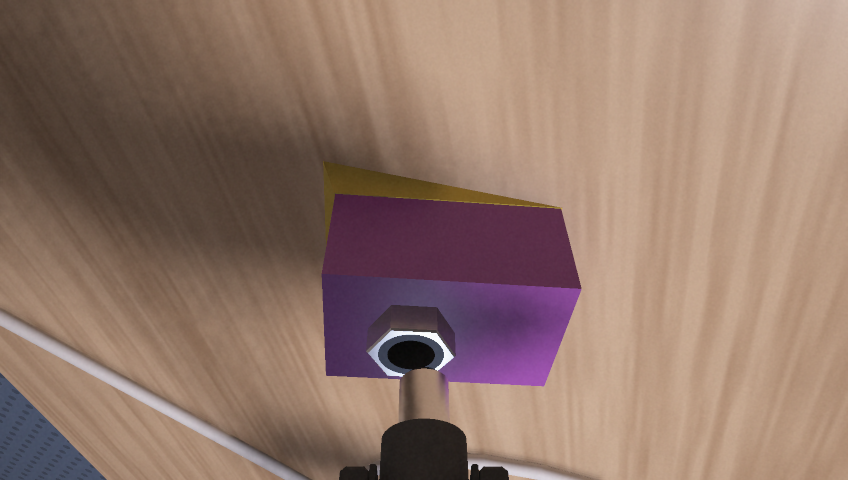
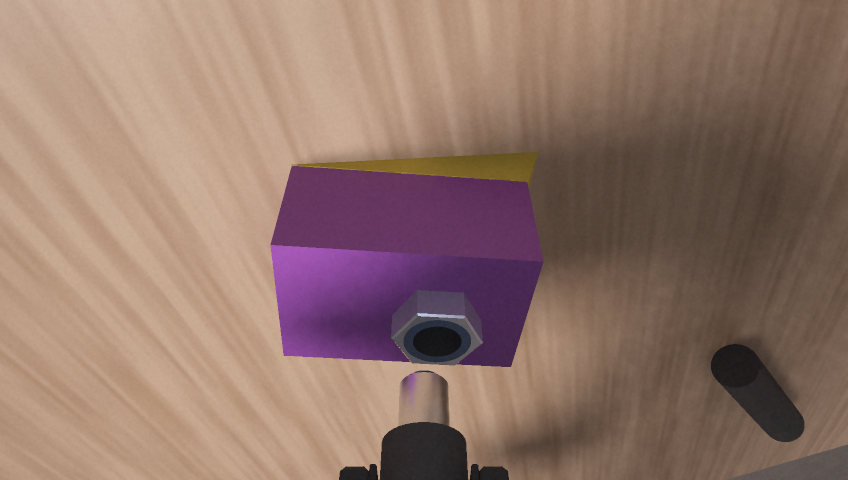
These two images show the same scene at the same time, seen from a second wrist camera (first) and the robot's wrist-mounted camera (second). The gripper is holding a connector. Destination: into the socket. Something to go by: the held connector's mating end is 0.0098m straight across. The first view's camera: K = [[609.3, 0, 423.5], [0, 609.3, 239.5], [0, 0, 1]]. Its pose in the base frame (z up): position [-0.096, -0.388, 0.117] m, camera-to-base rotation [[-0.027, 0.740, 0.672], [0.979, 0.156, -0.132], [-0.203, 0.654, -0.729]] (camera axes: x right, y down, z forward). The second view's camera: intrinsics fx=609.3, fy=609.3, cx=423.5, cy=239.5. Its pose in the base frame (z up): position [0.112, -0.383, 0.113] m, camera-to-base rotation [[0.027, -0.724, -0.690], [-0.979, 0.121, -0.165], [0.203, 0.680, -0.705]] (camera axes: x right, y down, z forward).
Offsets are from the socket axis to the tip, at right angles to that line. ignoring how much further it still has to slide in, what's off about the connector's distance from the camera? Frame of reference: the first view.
it's too close
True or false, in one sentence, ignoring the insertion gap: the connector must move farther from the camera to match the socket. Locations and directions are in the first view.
True, it must move farther from the camera.
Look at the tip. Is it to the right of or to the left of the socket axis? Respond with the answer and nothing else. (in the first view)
right
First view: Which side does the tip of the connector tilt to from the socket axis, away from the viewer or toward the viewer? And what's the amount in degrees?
0 degrees
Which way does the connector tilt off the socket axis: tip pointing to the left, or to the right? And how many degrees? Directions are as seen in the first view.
0 degrees
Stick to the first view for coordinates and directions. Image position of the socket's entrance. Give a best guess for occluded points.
[411, 355]
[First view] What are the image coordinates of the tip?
[424, 376]
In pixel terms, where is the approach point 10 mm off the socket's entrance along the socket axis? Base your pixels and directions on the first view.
[410, 395]
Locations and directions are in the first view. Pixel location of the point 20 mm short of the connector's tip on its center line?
[424, 472]
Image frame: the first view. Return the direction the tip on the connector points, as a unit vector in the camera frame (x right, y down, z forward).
[0.00, -0.68, 0.73]
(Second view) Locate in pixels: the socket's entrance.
[437, 341]
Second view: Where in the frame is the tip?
[423, 380]
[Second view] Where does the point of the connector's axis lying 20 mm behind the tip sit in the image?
[423, 475]
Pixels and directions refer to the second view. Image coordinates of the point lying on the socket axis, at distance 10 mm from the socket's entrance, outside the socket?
[438, 382]
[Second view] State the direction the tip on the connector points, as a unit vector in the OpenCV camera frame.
[0.00, -0.68, 0.73]
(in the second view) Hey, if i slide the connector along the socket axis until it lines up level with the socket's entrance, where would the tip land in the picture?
[423, 350]
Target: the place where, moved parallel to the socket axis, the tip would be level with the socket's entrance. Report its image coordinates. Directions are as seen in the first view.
[424, 346]
